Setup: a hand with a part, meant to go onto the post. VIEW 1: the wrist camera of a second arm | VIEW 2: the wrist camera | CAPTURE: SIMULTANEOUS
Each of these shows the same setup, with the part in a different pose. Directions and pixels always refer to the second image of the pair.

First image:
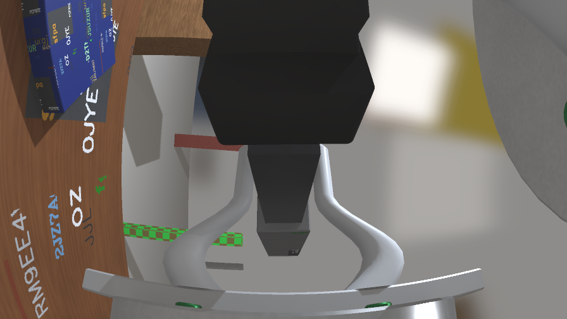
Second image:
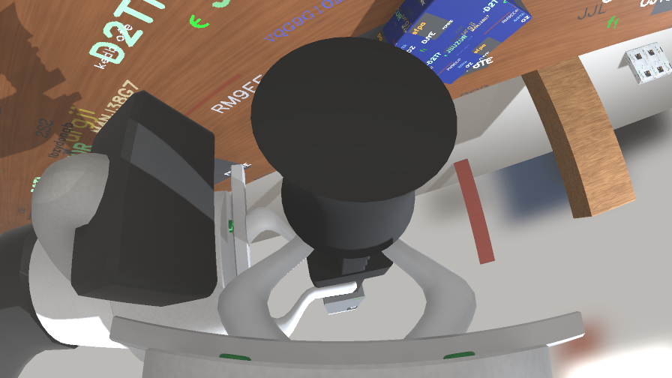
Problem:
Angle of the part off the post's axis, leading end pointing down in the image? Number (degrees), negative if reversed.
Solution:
0
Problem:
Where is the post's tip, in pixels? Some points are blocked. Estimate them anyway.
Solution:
(343, 253)
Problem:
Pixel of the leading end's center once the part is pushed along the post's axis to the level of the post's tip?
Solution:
(343, 254)

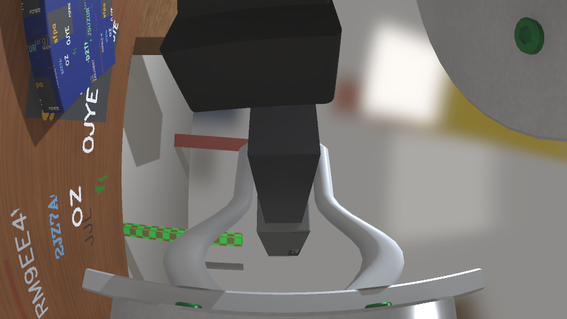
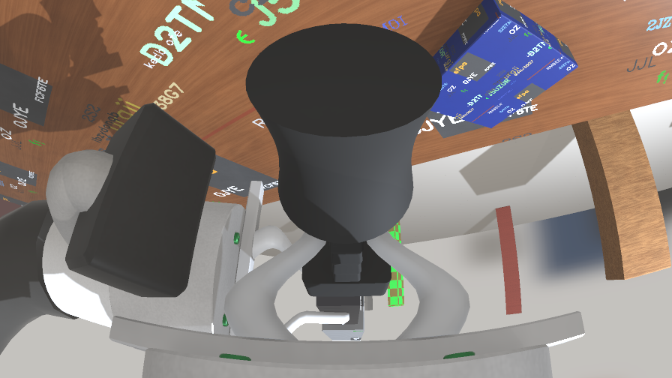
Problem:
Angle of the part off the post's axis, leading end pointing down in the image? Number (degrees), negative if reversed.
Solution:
4
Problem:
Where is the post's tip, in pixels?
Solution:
(338, 284)
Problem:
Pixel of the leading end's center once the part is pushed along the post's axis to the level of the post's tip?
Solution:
(347, 274)

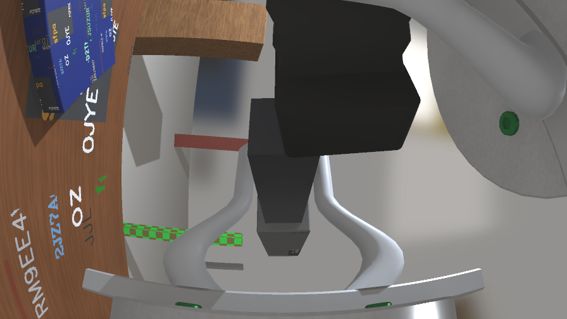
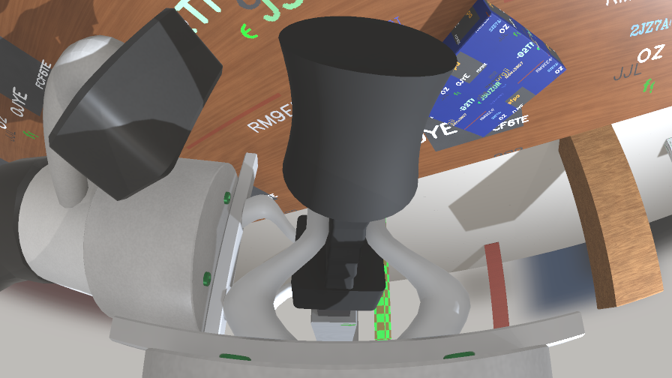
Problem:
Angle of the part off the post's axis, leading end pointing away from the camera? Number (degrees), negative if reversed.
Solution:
-7
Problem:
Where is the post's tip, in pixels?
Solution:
(332, 246)
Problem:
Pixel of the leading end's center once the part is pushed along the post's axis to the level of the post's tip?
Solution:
(335, 279)

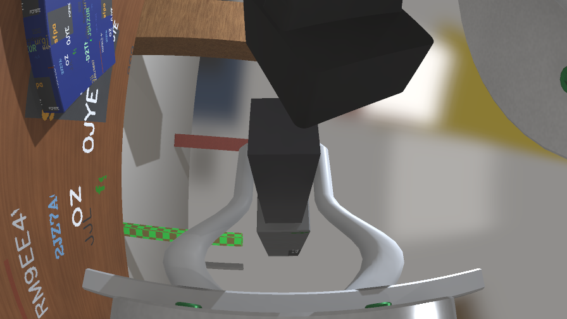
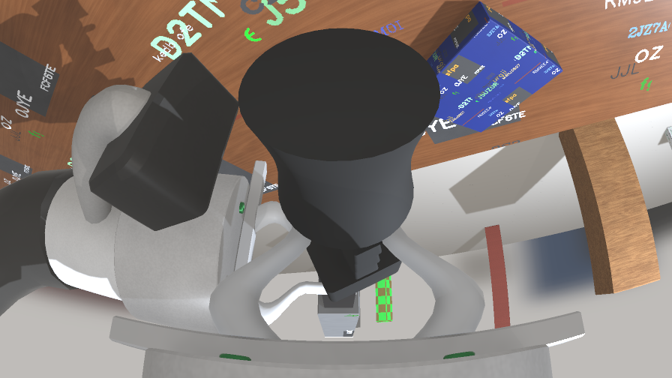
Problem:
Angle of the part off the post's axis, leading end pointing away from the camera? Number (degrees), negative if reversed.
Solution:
3
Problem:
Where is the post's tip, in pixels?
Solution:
(338, 251)
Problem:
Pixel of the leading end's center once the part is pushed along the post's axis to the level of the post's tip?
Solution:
(348, 271)

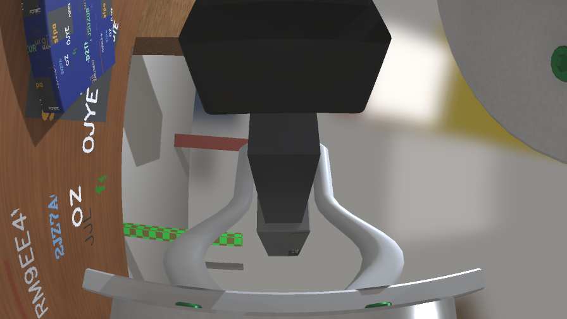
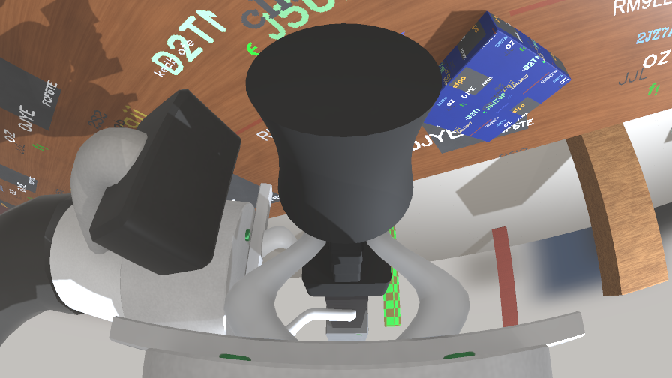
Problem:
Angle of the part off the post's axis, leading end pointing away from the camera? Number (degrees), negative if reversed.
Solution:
0
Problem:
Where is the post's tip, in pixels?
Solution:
(346, 279)
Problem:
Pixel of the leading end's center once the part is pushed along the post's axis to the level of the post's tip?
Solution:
(346, 279)
